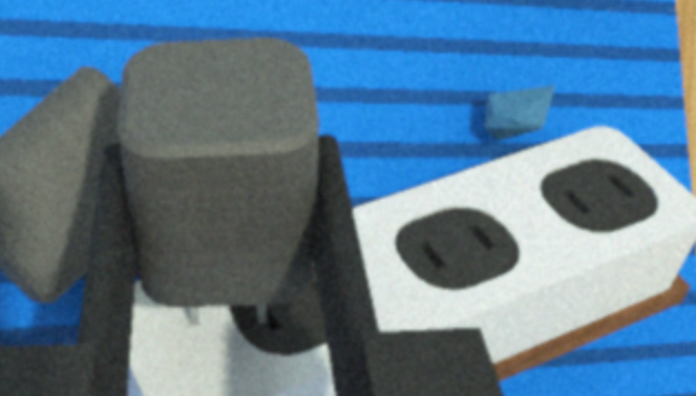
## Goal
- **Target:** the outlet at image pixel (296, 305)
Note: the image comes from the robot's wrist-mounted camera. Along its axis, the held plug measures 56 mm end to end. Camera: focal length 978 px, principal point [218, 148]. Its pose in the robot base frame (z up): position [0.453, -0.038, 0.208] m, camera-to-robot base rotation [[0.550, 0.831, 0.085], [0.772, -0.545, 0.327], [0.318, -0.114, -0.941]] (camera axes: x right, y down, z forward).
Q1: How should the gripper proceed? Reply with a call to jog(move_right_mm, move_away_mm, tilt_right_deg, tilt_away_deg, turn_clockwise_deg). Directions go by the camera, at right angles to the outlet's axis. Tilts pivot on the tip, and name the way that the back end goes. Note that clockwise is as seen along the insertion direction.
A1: jog(13.0, 4.1, 4, 1, -24)
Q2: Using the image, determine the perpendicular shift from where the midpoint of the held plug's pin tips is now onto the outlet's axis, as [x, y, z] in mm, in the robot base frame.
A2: [6.4, 11.8, 2.3]
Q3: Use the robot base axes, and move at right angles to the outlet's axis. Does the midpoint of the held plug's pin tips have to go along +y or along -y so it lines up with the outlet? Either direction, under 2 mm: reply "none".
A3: +y
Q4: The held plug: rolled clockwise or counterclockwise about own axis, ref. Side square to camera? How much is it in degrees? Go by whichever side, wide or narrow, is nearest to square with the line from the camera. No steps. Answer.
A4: Clockwise, 0.7 degrees
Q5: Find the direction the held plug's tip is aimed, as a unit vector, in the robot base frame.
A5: [0.69, -0.15, -0.71]
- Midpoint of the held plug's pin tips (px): [228, 312]
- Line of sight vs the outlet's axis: 38.8 degrees
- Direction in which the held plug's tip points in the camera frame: [0.04, 0.73, 0.68]
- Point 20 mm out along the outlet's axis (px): [305, 236]
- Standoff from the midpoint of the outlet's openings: 0.6 mm
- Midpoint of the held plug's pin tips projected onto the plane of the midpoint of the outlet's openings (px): [228, 314]
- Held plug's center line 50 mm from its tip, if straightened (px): [241, 115]
